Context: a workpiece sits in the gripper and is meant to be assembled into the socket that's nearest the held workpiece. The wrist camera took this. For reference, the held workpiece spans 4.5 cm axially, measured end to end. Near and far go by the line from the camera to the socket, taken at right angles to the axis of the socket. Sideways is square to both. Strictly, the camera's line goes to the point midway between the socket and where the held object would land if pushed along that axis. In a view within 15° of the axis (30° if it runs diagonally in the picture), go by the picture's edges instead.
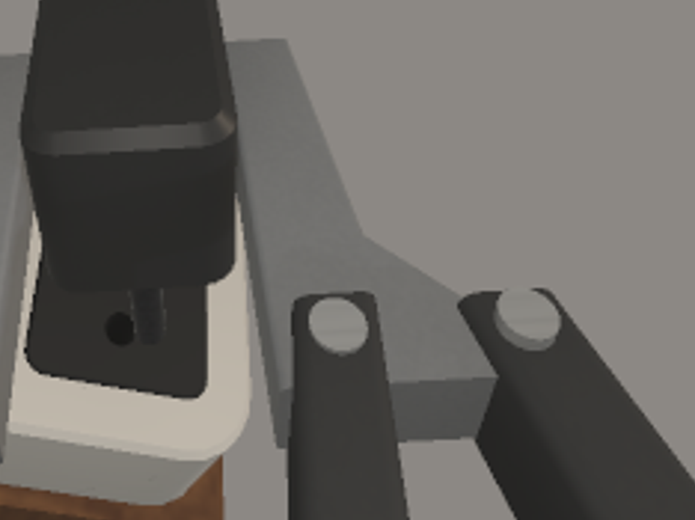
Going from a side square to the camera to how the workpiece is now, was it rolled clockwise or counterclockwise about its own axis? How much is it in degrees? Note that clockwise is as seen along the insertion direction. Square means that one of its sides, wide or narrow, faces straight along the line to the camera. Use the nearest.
Clockwise, 3 deg
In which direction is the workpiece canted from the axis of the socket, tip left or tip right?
Right
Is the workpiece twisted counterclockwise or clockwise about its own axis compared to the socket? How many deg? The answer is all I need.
Counterclockwise, 4 deg
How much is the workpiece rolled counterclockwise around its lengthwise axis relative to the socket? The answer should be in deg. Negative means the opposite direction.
4
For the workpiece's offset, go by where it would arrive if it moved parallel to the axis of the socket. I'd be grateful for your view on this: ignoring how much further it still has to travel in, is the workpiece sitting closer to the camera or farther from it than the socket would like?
closer
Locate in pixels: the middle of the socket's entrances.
(125, 273)
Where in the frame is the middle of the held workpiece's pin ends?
(148, 272)
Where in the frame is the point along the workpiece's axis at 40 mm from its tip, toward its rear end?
(129, 68)
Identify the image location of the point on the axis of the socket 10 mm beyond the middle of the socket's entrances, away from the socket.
(140, 244)
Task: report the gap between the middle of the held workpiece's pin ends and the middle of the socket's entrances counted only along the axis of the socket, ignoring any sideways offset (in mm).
17 mm
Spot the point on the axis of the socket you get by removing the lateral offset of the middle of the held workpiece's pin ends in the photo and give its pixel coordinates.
(151, 222)
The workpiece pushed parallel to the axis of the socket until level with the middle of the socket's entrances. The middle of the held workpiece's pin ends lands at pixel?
(120, 322)
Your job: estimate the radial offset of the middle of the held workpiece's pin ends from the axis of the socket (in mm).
8 mm
